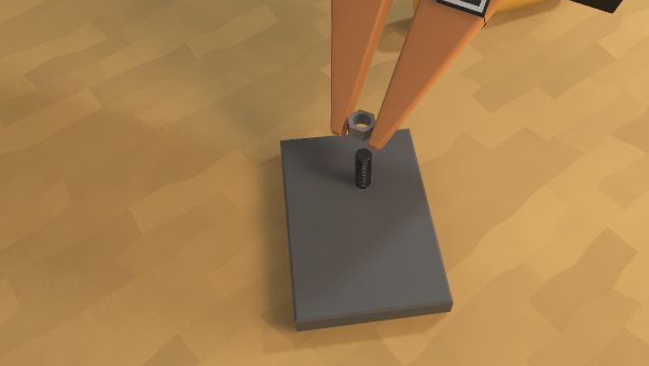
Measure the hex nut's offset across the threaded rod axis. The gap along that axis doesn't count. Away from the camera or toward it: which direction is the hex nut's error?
Away from the camera.
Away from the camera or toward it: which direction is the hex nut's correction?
Toward the camera.
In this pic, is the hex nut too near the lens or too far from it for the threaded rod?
Too far
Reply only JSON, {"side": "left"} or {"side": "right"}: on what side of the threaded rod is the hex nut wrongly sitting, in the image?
{"side": "left"}
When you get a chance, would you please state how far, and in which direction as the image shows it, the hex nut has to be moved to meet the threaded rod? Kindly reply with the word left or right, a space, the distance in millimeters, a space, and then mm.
right 1.1 mm
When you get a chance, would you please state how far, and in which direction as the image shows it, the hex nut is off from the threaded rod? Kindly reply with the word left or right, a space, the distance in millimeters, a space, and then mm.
left 1.1 mm
